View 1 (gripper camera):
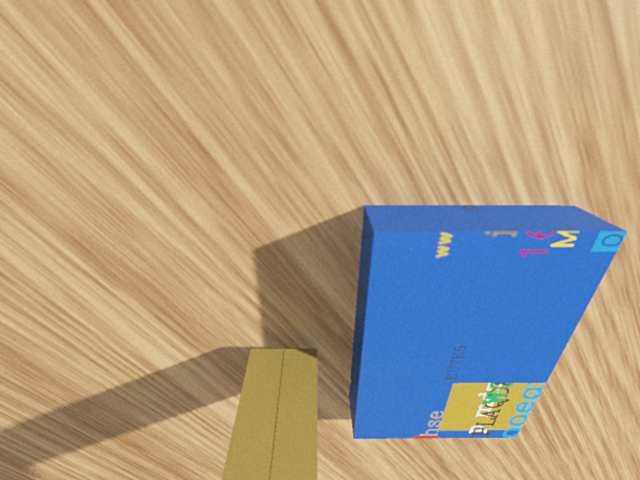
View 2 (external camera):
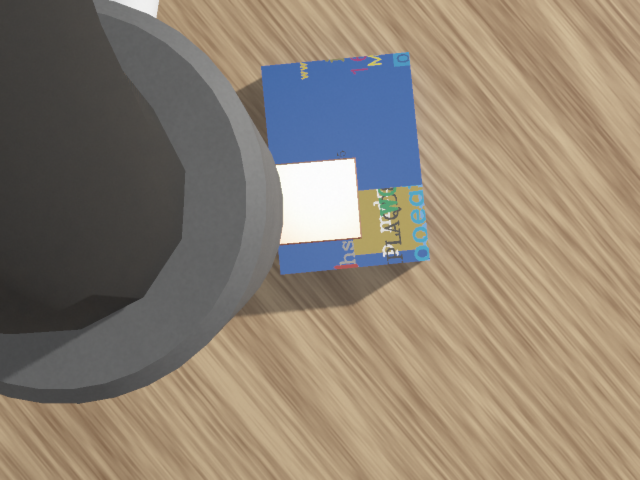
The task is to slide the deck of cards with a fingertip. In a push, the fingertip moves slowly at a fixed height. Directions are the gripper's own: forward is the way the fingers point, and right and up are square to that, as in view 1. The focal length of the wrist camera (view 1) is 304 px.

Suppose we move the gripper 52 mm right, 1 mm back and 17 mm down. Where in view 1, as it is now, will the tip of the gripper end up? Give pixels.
(420, 392)

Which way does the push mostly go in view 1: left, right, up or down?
right

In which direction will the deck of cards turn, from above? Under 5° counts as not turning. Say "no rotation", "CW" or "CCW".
CCW

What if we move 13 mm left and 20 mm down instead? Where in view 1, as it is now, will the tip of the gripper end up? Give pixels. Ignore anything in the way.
(254, 396)

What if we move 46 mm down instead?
(288, 431)
